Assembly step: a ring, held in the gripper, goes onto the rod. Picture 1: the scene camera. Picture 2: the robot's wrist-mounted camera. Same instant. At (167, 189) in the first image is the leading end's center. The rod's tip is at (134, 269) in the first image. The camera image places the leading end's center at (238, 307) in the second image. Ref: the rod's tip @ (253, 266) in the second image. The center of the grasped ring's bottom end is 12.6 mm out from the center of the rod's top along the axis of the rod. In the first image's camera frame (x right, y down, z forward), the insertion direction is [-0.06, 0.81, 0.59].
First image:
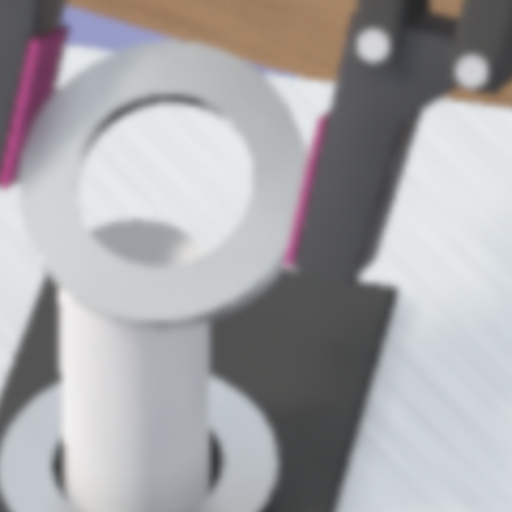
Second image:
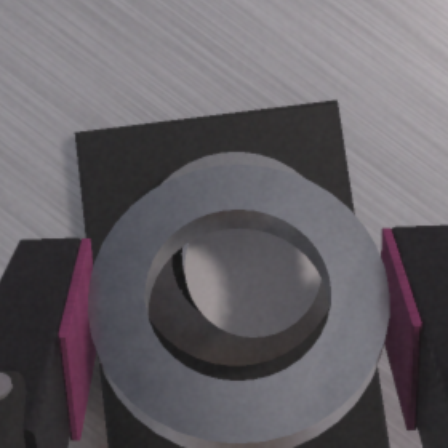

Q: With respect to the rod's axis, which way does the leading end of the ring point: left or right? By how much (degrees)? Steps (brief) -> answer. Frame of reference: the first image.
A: Leading end at (167, 189)
10 mm back along its center line: (159, 170)
If it were straight, that would be at (167, 140)
The difference has a component of 8.3 px left
At about 6.8 px/mm, that's 8.3 / 6.8 = 1.2 mm
Its back end leans asin(1.2 / 10) = 7° that way, so its leading end points right
Answer: Right, 7°

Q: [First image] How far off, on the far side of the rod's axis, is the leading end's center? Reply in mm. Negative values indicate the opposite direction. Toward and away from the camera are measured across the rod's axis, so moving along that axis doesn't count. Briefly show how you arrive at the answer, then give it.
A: Leading end at (167, 189), rod at (134, 269)
Gap along the axis ≈ 12.6 mm
Pushed straight on, it lands at (168, 251)
Its miss has a component of 17.2 px away from the camera
Scale that way ≈ 4.62 px/mm
Offset = 17.2 / 4.62 = 3.7 mm
Answer: 3.7

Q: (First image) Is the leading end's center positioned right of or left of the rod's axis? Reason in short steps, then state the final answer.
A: Leading end at (167, 189), rod at (134, 269)
Gap along the axis ≈ 12.6 mm
Pushed straight on, it lands at (168, 251)
Its miss has a component of 34.1 px right
Scale that way ≈ 6.68 px/mm
Offset = 34.1 / 6.68 = 5.1 mm
Answer: Right

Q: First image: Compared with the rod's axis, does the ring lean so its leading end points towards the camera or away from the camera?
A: Away
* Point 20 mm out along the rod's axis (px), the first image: (132, 171)
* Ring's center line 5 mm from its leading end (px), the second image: (237, 291)
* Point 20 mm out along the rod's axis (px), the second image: (265, 272)
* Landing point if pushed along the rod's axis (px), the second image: (233, 300)
